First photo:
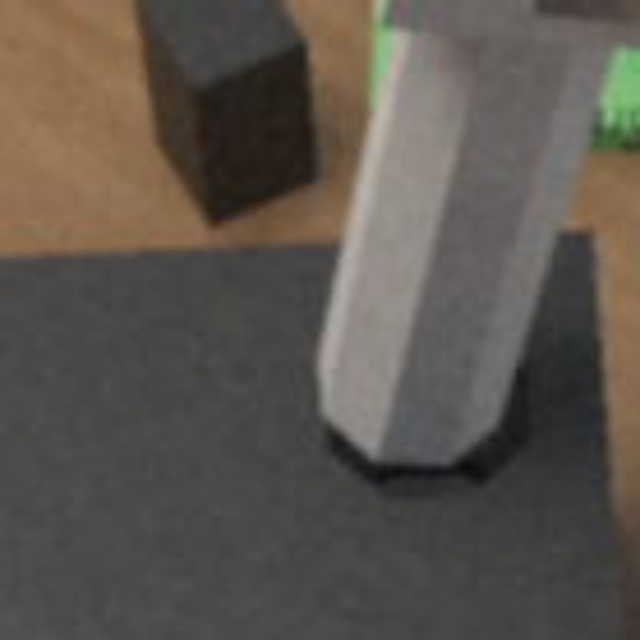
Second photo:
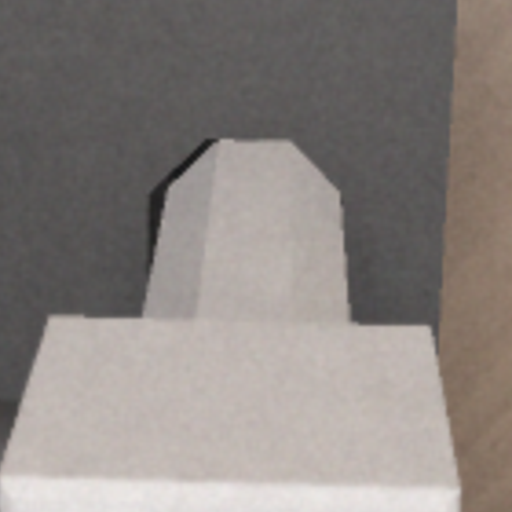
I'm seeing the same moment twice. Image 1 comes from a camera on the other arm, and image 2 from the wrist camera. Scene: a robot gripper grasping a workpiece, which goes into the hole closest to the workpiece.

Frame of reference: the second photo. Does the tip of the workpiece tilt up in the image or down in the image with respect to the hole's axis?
Up

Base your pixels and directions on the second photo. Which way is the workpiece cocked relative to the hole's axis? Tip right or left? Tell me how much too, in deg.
1° left

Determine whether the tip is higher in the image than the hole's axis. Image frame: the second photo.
Yes

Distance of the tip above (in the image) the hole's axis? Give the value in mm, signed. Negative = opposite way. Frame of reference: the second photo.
+2
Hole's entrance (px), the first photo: (426, 410)
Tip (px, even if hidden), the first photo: (407, 393)
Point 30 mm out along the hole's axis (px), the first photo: (421, 242)
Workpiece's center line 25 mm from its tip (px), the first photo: (446, 248)
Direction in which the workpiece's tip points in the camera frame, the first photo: [-0.17, 0.38, 0.91]
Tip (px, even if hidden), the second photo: (253, 222)
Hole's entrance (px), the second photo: (244, 238)
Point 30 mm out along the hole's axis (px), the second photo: (231, 276)
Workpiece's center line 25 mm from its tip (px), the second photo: (248, 296)
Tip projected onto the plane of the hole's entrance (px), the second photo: (254, 220)
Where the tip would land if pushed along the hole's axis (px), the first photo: (407, 402)
